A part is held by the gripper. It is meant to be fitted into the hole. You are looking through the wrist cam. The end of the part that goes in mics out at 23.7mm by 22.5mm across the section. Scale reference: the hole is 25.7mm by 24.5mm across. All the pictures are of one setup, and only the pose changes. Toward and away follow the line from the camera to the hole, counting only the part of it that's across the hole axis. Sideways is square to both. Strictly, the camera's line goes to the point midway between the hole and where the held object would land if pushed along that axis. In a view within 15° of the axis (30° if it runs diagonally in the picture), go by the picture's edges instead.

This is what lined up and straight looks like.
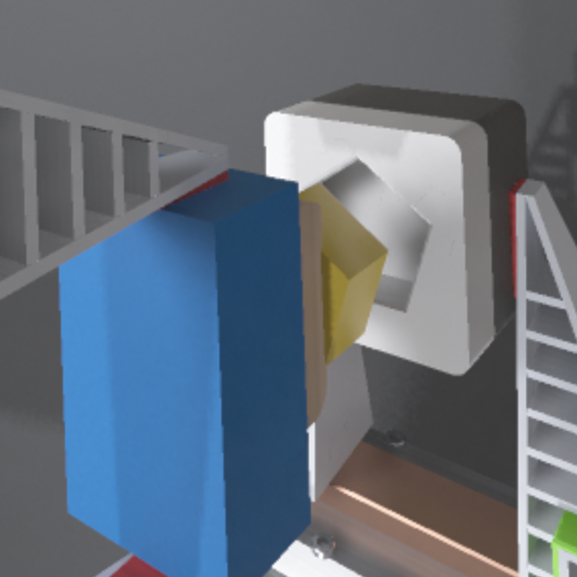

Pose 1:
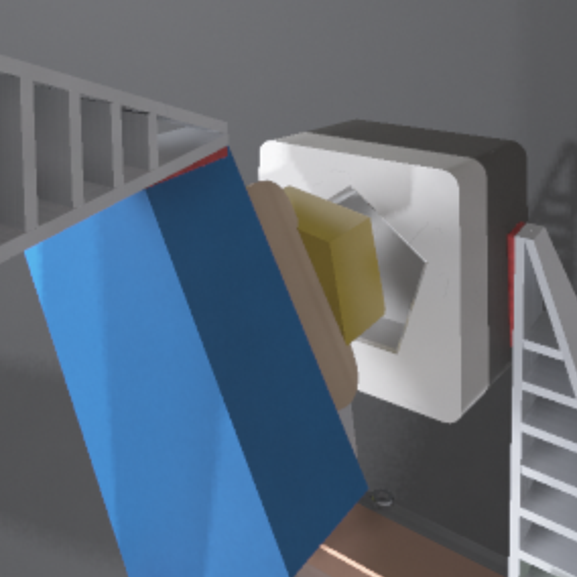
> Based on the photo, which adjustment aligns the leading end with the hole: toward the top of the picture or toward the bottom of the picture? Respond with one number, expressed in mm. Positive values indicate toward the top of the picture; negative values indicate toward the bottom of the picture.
-3.5
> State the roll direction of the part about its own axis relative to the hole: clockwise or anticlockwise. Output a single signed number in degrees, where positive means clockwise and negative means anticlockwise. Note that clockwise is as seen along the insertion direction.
-26.2
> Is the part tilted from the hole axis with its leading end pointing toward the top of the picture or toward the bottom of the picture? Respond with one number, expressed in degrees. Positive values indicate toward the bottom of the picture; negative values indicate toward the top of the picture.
-3.8
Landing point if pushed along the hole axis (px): (346, 246)

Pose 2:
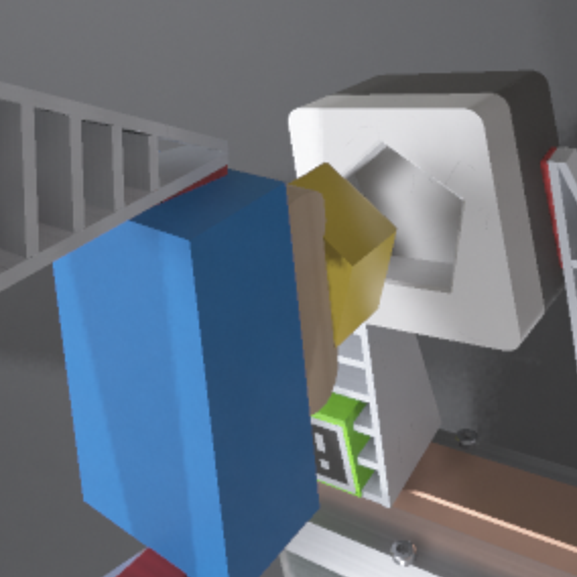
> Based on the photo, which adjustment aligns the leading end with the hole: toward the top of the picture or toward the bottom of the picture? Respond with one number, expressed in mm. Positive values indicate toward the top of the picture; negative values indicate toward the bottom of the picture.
-3.4
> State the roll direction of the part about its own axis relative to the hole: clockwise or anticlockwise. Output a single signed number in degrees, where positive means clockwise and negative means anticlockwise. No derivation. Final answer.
+6.9
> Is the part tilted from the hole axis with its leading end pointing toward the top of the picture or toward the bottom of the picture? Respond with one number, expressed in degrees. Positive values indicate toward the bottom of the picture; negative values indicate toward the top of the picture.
-1.6
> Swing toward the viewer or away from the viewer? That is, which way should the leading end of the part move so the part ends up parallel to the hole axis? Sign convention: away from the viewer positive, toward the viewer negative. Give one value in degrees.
+4.9
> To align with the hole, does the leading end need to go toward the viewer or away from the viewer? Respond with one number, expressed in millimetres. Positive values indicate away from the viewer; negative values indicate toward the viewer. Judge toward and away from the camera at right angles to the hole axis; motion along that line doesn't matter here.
-0.3
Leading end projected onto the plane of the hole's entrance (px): (380, 203)

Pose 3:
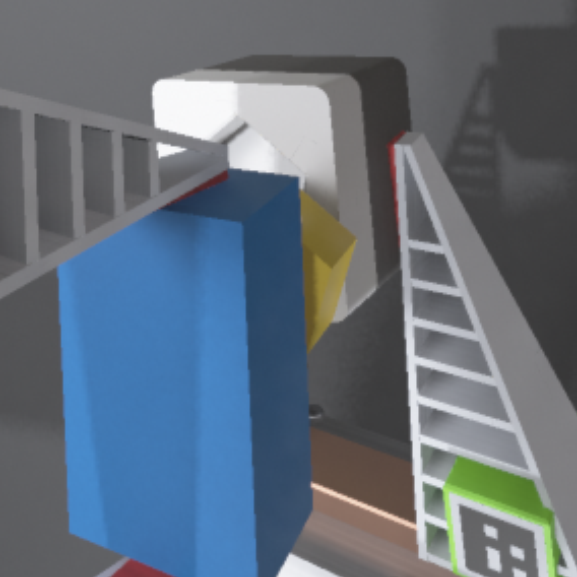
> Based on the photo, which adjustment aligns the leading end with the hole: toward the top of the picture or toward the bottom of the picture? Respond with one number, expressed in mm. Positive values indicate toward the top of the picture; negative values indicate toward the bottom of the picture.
+11.7
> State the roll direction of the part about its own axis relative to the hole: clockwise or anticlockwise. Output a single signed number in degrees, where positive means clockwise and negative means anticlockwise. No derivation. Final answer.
+3.0
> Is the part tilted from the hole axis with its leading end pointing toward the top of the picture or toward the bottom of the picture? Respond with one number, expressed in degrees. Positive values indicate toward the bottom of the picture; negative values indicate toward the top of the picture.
-4.9
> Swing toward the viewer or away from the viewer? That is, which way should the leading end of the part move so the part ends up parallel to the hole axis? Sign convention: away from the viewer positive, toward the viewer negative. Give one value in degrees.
-6.5
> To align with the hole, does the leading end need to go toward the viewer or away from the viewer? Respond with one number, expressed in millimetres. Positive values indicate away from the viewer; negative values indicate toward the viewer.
+4.7
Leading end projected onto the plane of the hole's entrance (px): (295, 244)
